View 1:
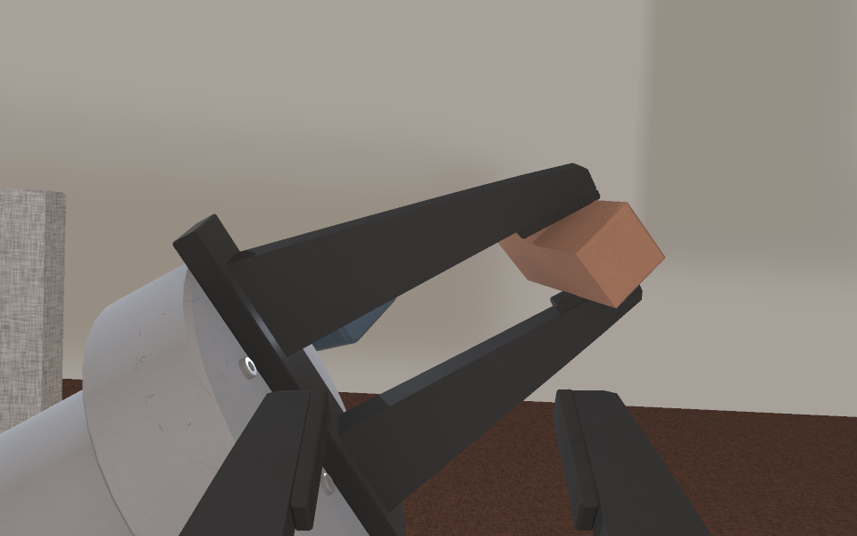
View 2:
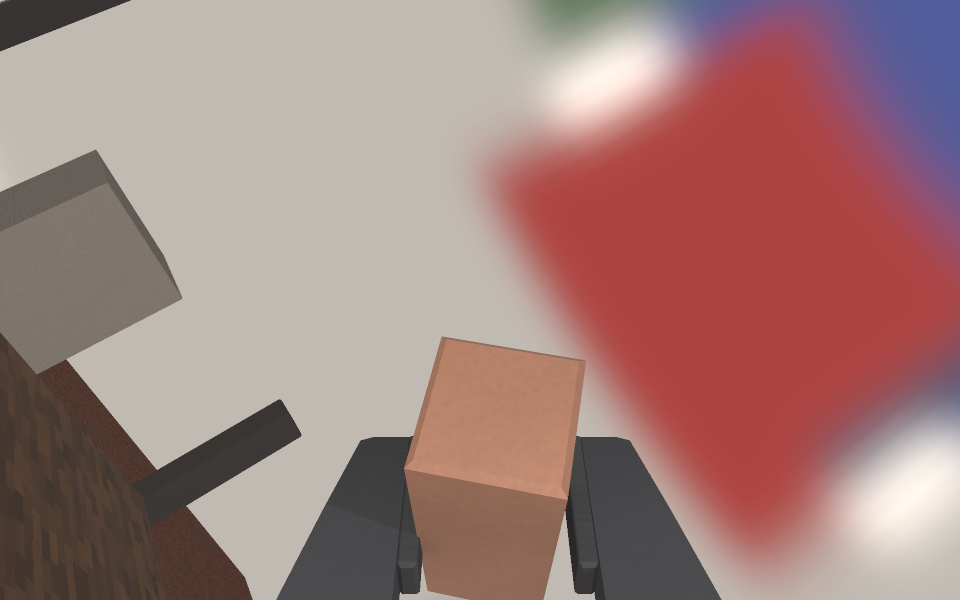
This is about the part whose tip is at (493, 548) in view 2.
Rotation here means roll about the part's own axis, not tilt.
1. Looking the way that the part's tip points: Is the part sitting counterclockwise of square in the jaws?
No
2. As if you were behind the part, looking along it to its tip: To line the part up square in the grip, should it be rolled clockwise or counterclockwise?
Counterclockwise
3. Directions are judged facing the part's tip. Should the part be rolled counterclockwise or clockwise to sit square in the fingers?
Clockwise
